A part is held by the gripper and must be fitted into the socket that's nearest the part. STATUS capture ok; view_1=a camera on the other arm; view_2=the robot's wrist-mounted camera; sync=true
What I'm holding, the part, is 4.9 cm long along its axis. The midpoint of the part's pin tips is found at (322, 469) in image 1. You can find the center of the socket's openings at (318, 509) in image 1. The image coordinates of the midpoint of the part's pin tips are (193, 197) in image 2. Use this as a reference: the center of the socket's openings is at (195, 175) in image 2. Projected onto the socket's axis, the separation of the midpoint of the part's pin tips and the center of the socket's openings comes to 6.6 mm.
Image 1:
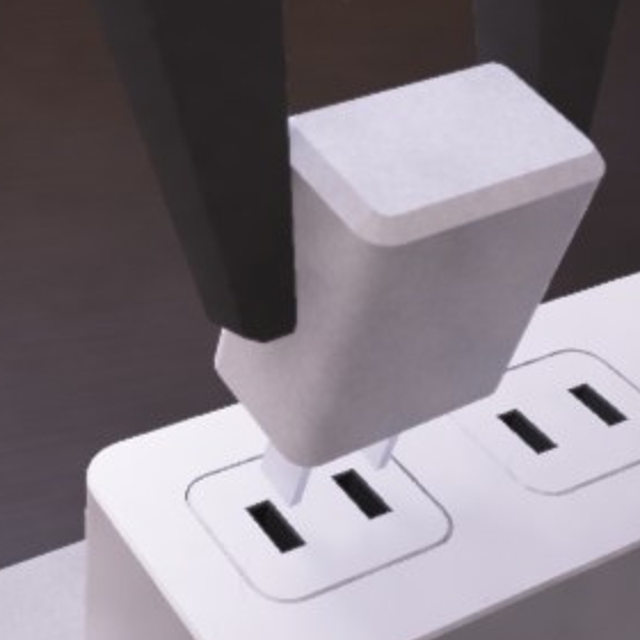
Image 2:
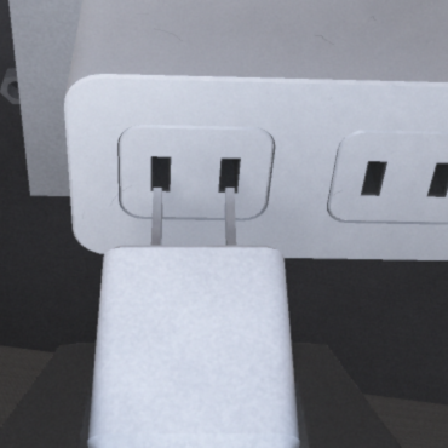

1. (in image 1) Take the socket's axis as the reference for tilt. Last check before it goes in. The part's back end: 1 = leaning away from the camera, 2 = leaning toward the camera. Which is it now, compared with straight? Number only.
2

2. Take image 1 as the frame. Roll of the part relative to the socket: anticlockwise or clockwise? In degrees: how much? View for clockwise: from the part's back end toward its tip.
Anticlockwise, 2°

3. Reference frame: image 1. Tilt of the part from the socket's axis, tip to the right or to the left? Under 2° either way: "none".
Left

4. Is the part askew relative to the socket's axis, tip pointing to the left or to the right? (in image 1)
Left
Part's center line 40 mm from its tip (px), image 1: (416, 212)
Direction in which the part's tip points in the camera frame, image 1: [-0.14, 0.65, 0.75]
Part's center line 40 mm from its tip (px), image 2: (193, 409)
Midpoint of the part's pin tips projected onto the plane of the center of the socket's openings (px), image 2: (193, 173)
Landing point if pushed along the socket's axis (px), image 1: (314, 508)

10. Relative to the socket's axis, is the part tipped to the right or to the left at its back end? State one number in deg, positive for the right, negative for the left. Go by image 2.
-1
